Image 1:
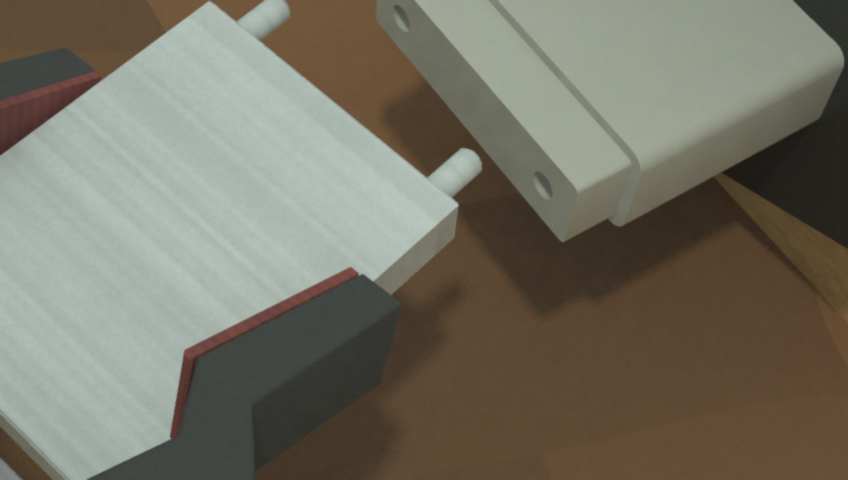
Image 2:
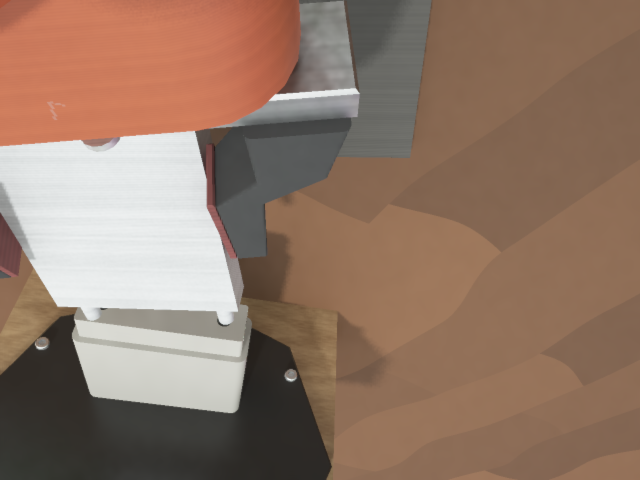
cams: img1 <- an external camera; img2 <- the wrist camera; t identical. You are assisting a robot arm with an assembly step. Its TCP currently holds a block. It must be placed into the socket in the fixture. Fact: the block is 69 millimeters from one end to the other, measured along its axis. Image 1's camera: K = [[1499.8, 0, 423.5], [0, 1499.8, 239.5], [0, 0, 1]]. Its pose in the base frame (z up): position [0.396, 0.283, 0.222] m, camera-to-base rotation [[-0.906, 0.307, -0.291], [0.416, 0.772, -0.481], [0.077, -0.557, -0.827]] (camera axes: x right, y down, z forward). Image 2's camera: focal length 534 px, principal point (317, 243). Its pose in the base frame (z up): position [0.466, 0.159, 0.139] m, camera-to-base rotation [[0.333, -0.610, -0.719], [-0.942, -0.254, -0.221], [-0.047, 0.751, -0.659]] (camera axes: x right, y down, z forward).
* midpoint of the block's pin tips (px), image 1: (375, 79)
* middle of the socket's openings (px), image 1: (469, 99)
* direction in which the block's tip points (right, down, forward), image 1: [0.68, -0.61, 0.39]
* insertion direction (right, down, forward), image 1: [0.83, -0.43, 0.36]
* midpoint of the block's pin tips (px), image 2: (160, 317)
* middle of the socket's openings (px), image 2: (164, 312)
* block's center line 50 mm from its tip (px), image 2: (99, 170)
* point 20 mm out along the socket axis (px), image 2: (162, 273)
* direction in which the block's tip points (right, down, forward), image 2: [0.05, 0.71, 0.70]
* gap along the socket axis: 16.1 mm
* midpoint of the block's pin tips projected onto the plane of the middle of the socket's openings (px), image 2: (162, 347)
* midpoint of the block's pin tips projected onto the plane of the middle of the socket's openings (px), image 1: (469, 35)

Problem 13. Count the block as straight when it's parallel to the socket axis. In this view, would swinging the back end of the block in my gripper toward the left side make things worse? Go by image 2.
Yes

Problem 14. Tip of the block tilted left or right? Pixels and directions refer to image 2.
Right

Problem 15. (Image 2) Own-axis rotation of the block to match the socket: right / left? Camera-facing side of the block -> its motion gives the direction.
right

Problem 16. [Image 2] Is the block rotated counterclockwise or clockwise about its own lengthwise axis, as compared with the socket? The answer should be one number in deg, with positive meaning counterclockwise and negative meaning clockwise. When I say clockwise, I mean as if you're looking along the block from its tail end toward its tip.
-2

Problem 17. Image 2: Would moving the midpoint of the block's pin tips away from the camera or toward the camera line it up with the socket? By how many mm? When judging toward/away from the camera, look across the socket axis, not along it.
away, 12.1 mm

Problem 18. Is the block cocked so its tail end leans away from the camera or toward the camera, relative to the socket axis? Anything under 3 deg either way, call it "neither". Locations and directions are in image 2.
away

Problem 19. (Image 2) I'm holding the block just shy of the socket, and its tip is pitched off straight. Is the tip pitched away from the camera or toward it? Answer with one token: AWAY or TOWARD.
TOWARD

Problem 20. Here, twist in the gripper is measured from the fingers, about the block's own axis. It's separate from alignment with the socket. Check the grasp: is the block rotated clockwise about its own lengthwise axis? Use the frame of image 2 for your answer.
yes

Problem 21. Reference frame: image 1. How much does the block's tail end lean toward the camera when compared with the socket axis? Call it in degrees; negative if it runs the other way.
4

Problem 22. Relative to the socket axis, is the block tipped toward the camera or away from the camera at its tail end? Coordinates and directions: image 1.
toward
